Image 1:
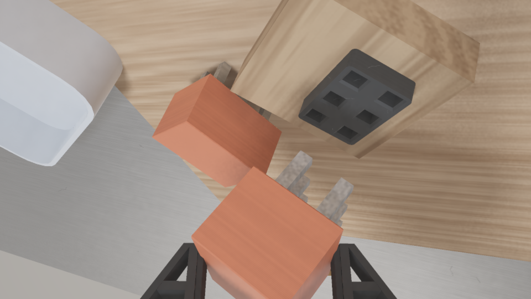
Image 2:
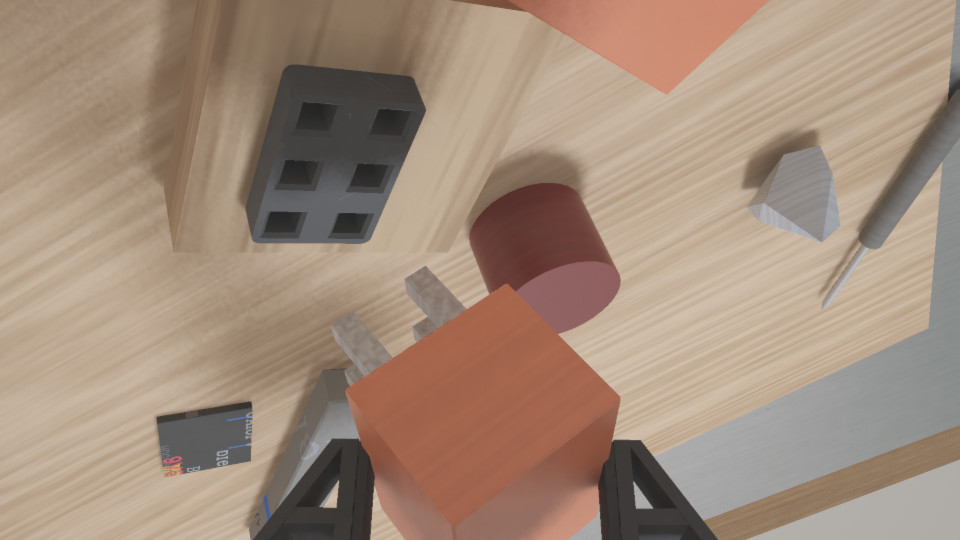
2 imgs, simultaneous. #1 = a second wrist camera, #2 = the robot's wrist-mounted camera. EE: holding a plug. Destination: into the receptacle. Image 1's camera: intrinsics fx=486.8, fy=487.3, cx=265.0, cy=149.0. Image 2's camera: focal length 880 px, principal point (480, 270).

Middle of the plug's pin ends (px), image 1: (322, 190)
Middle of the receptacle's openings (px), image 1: (350, 109)
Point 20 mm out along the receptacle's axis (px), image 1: (334, 164)
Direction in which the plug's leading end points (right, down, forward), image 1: [0.62, -0.69, 0.36]
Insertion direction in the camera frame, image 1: [0.32, -0.82, 0.48]
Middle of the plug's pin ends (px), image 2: (390, 348)
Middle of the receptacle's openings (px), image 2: (335, 177)
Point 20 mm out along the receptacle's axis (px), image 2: (363, 273)
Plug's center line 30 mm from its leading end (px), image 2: (519, 499)
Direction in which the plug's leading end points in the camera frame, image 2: [-0.62, -0.62, 0.49]
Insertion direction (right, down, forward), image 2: [-0.30, -0.78, 0.55]
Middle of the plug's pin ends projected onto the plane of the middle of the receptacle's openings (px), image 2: (343, 193)
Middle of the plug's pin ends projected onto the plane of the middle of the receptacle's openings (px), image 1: (349, 100)

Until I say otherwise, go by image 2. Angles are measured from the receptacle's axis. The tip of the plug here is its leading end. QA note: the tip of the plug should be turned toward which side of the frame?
Right

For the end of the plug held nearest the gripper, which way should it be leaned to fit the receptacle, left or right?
left

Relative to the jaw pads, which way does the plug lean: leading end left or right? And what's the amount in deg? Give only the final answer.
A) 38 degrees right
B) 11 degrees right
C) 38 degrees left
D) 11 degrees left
C

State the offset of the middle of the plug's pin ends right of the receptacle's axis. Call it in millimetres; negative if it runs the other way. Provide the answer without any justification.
0.6

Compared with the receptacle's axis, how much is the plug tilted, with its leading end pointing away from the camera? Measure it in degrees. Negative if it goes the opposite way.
1

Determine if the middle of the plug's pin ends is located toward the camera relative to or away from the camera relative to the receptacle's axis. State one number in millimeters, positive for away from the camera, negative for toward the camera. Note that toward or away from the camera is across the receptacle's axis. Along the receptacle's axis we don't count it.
4.5

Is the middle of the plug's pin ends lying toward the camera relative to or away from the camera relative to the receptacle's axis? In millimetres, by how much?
Away, 4.5 mm

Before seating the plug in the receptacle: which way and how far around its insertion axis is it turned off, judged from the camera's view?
counterclockwise 23°

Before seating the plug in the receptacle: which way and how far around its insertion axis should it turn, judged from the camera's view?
clockwise 23°

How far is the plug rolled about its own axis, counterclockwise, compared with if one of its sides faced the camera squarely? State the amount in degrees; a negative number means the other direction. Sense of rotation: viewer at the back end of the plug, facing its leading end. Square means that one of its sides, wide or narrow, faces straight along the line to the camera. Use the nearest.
-15
